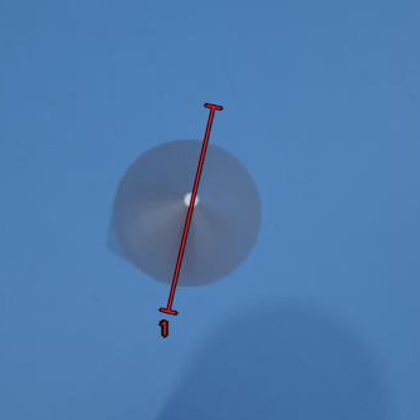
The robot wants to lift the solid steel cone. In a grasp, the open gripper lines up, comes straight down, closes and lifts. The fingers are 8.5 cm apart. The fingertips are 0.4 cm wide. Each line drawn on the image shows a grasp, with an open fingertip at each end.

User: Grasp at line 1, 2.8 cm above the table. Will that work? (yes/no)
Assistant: no
